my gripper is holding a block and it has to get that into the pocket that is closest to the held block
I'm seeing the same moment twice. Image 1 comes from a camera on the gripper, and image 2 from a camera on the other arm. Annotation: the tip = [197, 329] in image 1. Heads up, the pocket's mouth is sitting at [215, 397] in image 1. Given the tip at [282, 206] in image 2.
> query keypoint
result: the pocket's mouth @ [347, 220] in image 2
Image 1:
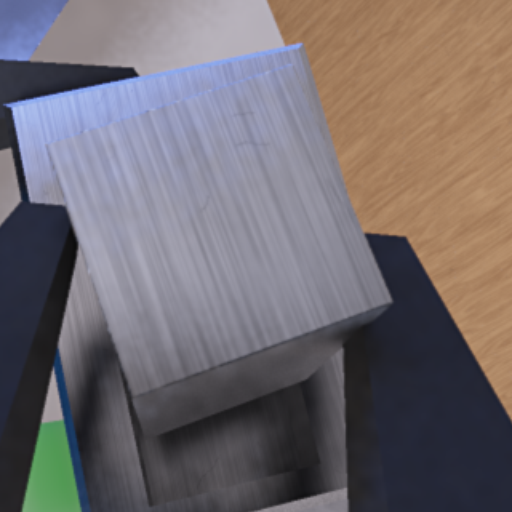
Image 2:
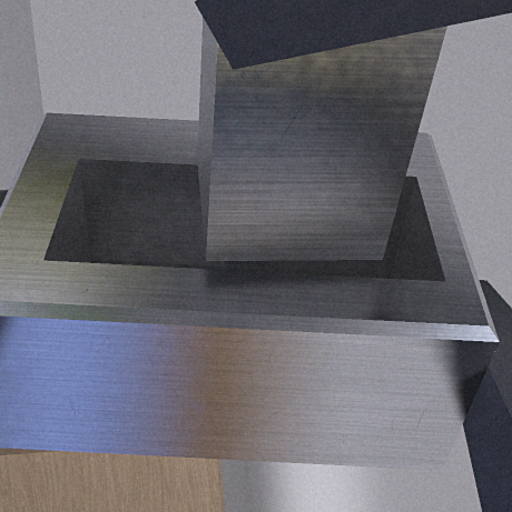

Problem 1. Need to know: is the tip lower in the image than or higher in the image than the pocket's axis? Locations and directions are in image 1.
higher
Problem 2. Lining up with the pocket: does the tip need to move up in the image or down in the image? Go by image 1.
down
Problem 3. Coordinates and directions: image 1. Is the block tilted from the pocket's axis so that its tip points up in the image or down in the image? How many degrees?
up, 1°
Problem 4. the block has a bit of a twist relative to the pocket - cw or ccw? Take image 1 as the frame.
ccw
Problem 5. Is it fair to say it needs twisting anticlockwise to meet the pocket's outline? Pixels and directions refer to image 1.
No
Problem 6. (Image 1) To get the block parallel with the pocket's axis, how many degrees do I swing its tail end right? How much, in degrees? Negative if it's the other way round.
-1
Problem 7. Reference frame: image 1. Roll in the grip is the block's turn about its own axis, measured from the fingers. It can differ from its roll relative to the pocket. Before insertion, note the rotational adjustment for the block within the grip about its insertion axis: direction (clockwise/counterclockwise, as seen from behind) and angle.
Clockwise, 25°
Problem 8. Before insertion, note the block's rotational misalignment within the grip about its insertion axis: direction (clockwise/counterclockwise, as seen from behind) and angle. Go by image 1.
Counterclockwise, 25°
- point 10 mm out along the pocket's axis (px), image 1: [217, 389]
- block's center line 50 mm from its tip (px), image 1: [211, 250]
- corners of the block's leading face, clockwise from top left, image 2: [197, 160], [346, 161], [382, 260], [205, 261]
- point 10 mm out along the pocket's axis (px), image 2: [357, 166]
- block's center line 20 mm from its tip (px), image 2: [299, 88]
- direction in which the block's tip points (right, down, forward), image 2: [-0.06, 0.75, 0.66]
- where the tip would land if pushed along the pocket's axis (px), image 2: [281, 217]
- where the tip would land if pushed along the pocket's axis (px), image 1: [197, 332]
